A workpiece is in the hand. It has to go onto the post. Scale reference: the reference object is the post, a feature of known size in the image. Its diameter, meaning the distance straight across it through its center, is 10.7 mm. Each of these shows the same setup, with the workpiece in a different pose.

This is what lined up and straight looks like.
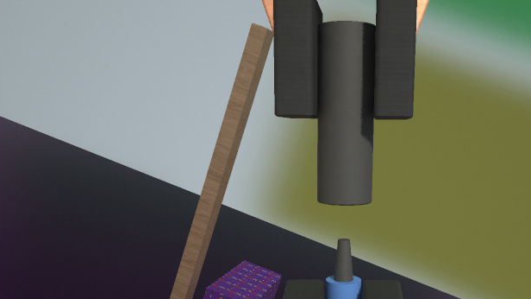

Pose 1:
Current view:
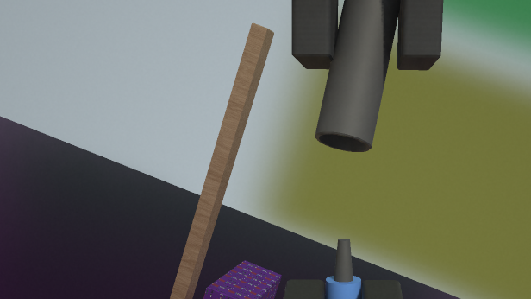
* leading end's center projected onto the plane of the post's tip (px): x=341, y=243

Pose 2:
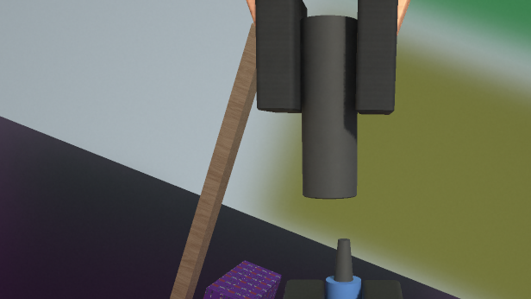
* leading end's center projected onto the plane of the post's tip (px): x=329, y=238

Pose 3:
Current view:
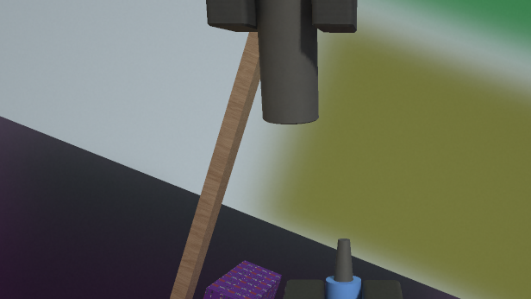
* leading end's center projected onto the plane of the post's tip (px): x=291, y=237

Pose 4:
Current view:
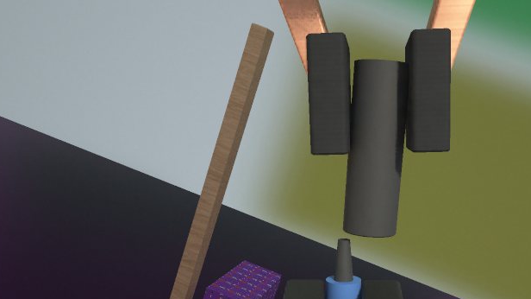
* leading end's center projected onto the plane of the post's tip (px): x=369, y=238

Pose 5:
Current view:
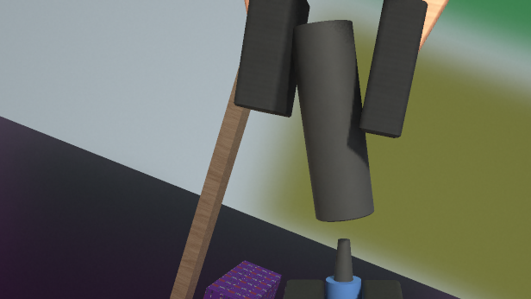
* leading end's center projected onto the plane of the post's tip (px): x=344, y=248

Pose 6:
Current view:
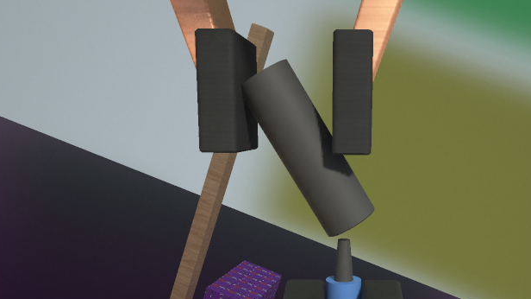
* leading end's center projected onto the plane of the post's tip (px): x=351, y=239

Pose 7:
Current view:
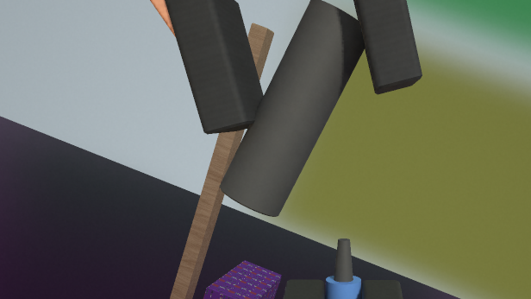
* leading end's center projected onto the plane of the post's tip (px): x=250, y=258
